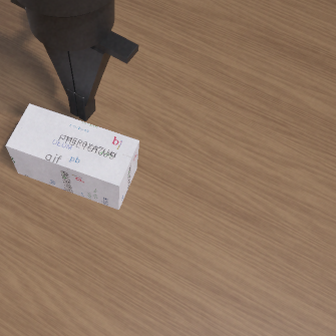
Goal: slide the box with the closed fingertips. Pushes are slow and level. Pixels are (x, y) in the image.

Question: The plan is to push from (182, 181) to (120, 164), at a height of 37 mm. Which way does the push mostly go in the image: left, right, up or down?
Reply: left

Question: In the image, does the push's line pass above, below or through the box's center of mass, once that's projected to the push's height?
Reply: Through it

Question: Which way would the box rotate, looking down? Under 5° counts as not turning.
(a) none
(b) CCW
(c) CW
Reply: a
